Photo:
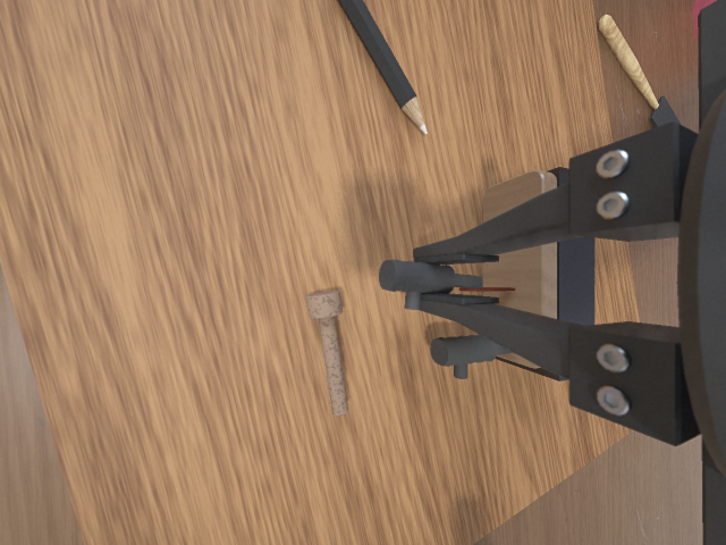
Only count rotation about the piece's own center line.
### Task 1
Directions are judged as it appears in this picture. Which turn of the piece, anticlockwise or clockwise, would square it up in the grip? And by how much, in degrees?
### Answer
0 degrees

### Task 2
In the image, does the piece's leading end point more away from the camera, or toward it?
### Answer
Away
